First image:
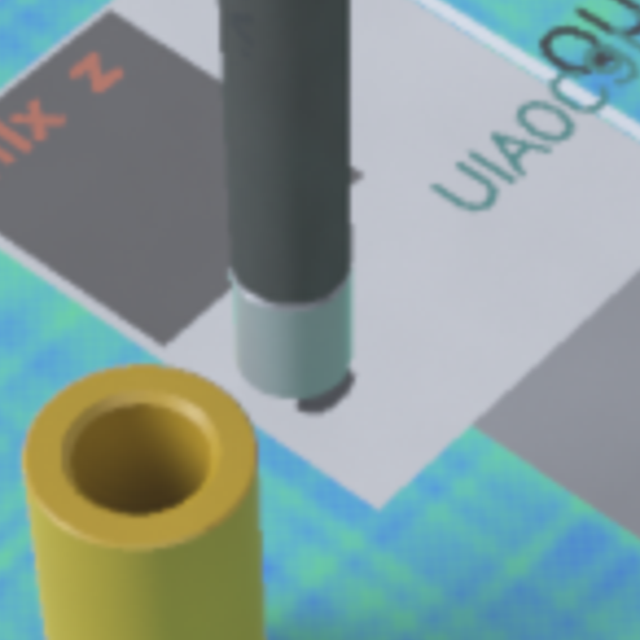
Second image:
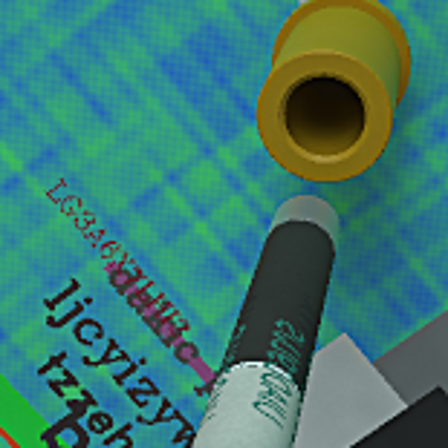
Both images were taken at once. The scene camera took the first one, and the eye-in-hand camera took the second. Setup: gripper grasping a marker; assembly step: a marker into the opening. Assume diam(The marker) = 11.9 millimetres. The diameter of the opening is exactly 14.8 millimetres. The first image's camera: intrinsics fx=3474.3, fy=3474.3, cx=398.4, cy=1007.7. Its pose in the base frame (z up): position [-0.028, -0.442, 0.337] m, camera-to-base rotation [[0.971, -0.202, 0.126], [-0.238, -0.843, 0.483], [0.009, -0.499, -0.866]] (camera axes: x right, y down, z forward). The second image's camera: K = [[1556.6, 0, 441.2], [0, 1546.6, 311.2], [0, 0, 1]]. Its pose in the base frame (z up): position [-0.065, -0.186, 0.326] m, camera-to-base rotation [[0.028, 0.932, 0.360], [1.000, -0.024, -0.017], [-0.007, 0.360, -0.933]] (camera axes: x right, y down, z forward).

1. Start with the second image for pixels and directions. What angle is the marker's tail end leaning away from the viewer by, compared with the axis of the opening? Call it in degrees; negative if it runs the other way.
0
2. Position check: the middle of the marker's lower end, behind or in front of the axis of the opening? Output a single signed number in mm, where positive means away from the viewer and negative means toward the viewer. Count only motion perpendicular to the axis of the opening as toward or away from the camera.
16.1
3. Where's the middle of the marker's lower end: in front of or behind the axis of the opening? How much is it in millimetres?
Behind, 16.1 mm
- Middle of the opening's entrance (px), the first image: [140, 452]
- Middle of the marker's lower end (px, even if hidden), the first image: [293, 360]
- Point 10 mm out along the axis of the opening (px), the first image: [135, 390]
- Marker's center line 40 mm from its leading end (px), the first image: [286, 71]
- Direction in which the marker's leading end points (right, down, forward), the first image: [-0.01, 0.50, 0.87]
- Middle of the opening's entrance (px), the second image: [324, 118]
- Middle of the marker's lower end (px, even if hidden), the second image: [307, 225]
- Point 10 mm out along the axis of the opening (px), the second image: [319, 131]
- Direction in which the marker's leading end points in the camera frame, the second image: [0.01, -0.36, 0.93]
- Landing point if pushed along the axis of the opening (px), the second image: [313, 202]
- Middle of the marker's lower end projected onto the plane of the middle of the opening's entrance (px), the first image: [295, 446]
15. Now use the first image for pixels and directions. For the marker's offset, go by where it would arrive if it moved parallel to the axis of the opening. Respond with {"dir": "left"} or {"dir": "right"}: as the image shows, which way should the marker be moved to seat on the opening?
{"dir": "left"}
